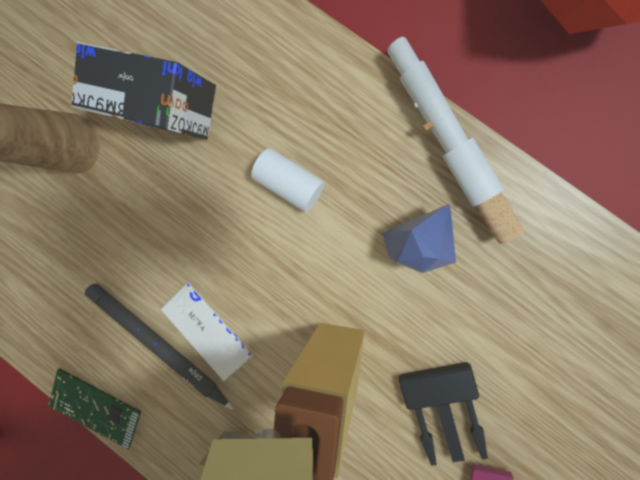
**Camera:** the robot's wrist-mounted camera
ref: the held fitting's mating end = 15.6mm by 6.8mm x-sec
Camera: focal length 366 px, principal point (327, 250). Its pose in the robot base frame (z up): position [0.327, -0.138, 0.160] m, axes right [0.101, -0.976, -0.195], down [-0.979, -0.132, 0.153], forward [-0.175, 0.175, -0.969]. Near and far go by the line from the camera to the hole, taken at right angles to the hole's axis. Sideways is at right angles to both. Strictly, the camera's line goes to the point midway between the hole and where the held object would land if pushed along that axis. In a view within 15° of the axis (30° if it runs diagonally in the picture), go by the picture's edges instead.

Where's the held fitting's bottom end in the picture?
(269, 447)
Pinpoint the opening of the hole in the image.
(302, 452)
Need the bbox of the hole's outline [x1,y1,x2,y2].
[286, 425, 318, 479]
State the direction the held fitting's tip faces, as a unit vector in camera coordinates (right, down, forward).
[-0.02, -0.39, 0.92]
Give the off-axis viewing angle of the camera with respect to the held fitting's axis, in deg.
51°
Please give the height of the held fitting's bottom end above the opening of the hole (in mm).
4.8 mm
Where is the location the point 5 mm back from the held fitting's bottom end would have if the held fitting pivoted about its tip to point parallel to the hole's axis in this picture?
(263, 459)
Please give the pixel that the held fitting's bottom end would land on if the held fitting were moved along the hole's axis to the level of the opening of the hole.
(275, 436)
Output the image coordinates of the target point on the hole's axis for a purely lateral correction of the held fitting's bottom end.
(297, 464)
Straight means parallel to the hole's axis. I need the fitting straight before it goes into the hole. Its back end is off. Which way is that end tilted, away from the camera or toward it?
Away from the camera.
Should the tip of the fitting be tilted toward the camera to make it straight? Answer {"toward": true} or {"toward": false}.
{"toward": false}
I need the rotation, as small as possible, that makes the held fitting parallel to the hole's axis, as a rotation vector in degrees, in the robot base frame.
[-14, 13, 0]
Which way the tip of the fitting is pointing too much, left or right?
It points too much to the left.
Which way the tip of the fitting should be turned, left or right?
It should be turned to the right.
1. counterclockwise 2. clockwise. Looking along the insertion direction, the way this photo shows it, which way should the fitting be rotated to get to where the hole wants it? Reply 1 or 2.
2
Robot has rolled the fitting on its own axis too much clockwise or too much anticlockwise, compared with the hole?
anticlockwise
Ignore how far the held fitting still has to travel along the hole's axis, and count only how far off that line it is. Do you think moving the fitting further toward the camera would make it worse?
Yes
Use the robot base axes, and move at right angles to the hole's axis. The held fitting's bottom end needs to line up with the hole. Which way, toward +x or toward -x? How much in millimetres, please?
-x, 3.2 mm
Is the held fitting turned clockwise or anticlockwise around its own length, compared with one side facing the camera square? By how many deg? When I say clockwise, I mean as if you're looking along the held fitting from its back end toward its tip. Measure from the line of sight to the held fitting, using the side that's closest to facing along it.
Anticlockwise, 9°
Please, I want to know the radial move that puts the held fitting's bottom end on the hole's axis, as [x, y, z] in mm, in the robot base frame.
[-3.2, -8.6, 0.0]
